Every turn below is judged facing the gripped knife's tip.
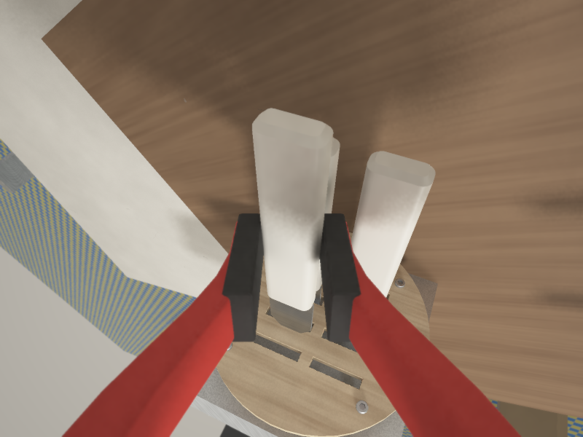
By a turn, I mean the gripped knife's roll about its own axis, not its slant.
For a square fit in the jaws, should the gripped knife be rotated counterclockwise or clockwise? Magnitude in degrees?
24.0° clockwise

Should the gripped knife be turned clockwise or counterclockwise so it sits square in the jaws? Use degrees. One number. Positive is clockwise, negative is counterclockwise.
+24.0
